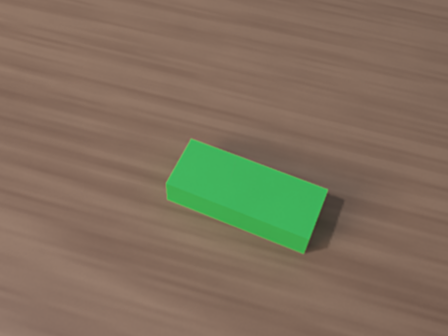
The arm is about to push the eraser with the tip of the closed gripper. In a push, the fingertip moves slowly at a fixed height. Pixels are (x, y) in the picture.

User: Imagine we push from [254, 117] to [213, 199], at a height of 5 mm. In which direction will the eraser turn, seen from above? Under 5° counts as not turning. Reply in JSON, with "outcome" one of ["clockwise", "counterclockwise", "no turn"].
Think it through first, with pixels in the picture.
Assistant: In the picture, it goes mostly down.
The center of mass is at [245, 194].
The push's line passes left of the center of mass.
Pushing down, left of the center of mass, turns it counterclockwise.
Answer: {"outcome": "counterclockwise"}
